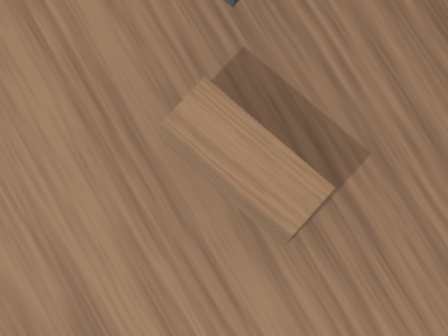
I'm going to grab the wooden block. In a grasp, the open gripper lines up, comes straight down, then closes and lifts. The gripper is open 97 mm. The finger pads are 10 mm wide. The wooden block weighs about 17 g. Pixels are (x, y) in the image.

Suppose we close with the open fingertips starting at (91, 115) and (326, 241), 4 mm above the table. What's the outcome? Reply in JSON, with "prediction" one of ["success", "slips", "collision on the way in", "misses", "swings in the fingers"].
{"prediction": "slips"}
